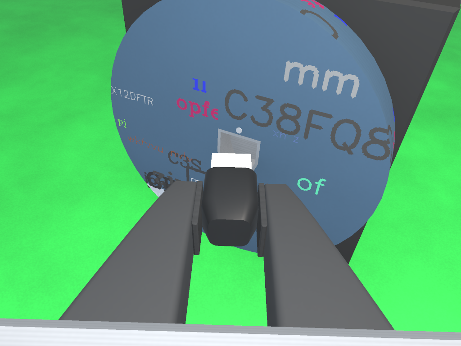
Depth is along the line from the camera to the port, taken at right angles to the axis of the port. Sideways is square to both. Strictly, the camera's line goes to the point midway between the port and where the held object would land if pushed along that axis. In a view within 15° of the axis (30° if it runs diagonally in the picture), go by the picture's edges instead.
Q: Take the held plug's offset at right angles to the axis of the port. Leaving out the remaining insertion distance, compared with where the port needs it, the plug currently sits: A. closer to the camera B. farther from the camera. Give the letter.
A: B

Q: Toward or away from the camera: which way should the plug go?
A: Toward the camera

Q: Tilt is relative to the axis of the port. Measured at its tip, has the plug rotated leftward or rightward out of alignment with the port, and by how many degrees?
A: Leftward, 21.7°

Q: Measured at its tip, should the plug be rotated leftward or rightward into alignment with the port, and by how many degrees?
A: Rightward, 21.7°
